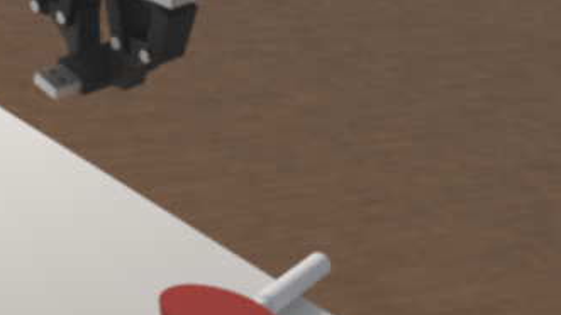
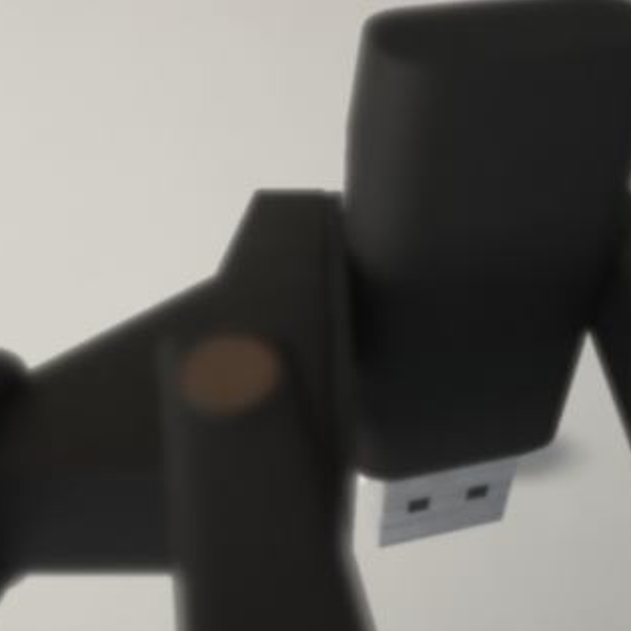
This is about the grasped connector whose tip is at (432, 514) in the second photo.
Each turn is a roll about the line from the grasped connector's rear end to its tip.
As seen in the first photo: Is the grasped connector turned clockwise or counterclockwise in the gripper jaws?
clockwise
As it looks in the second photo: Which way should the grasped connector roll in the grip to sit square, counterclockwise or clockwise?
clockwise
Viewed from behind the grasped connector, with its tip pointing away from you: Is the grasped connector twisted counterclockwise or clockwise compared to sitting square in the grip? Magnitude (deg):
counterclockwise, 14°
